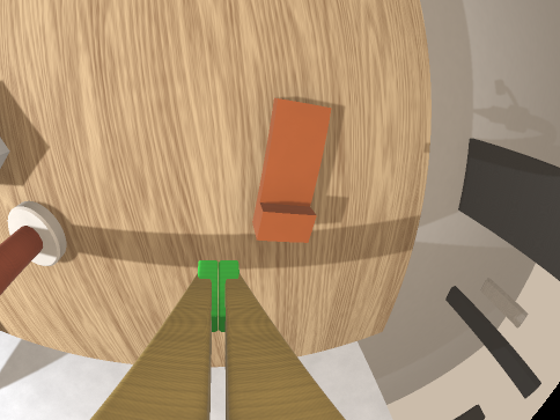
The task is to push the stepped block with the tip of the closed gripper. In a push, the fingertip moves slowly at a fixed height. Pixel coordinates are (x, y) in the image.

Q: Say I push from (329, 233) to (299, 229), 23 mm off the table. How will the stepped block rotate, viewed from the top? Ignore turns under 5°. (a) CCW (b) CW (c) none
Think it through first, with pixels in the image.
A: In the image, it goes mostly left.
The center of mass is at (289, 181). Projected to the push's height, it's at (292, 185).
The push's line passes below the center of mass.
Pushing left, below the center of mass, turns it clockwise.
Answer: b
